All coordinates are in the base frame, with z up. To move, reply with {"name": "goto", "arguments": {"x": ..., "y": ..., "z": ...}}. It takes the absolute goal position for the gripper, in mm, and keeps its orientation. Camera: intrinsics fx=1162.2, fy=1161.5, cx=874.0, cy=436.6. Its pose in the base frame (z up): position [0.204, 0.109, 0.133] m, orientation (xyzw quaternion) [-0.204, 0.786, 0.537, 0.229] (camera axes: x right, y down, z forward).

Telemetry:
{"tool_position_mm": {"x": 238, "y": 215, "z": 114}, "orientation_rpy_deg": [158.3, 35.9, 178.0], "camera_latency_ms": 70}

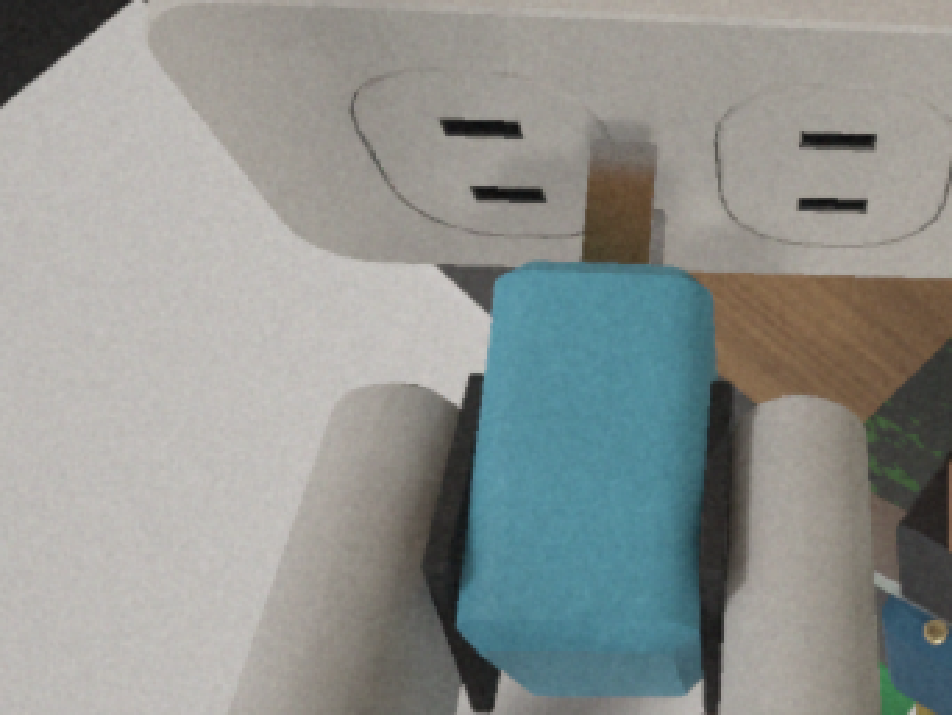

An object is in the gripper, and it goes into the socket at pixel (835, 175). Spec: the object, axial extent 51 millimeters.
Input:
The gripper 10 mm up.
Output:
{"name": "goto", "arguments": {"x": 238, "y": 215, "z": 124}}
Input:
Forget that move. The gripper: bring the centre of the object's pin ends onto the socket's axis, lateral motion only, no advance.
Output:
{"name": "goto", "arguments": {"x": 221, "y": 220, "z": 102}}
